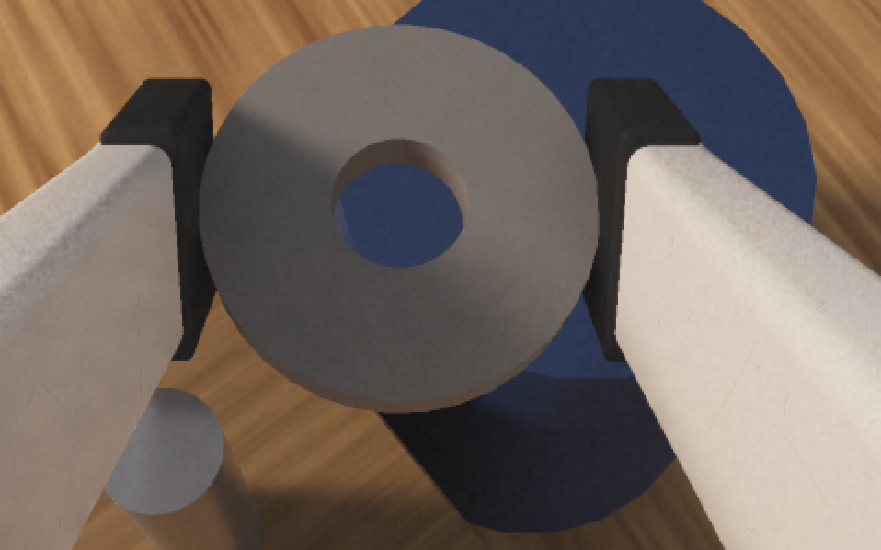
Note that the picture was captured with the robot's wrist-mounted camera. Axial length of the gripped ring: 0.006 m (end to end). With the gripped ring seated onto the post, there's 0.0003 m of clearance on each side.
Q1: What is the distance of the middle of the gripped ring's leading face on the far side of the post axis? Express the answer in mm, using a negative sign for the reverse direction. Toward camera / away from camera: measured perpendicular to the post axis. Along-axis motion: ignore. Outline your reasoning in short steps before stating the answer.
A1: Bottom at [397, 223], post at [159, 449]
Gap along the axis ≈ 6.3 mm
Pushed straight on, it lands at [397, 249]
Its miss has a component of 134.0 px away from the camera
Scale that way ≈ 9.06 px/mm
Offset = 134.0 / 9.06 = 14.8 mm
Answer: 14.8

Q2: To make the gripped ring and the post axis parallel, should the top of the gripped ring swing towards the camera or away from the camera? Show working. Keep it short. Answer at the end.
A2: If it were straight, the gripped ring would be seen about 26° from end-on
It's seen about 20° from end-on
Its top leans 26 - 20 = 6° towards the camera, so its bottom points away from the camera
Answer: Away
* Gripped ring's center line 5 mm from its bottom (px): [399, 206]
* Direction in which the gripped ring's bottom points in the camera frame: [-0.01, 0.34, 0.94]
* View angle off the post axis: 19 degrees
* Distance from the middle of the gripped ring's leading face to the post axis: 32.3 mm
